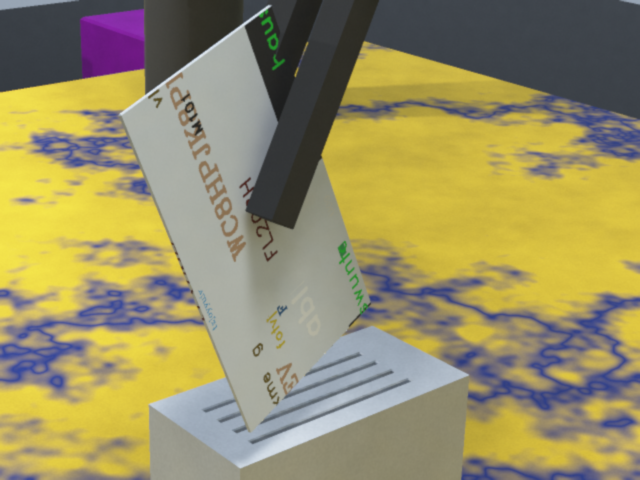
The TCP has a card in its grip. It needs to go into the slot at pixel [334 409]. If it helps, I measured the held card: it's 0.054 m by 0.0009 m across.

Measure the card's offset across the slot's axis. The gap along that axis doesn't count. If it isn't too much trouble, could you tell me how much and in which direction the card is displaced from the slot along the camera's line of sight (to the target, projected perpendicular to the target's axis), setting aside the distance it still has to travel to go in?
5.7 mm toward the camera
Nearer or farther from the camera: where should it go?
farther
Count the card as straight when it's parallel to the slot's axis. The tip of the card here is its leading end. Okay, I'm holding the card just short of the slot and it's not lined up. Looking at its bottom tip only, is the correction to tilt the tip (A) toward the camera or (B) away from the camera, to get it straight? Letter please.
A
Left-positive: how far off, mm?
5.8 mm
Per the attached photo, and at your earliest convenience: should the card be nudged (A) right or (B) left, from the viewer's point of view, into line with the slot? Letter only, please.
A
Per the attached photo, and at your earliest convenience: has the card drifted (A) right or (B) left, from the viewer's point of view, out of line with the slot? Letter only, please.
B
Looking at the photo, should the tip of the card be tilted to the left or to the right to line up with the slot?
To the left.
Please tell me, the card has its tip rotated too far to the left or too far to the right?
Too far to the right.
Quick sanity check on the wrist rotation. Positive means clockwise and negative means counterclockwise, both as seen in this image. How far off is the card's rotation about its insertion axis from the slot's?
-13°
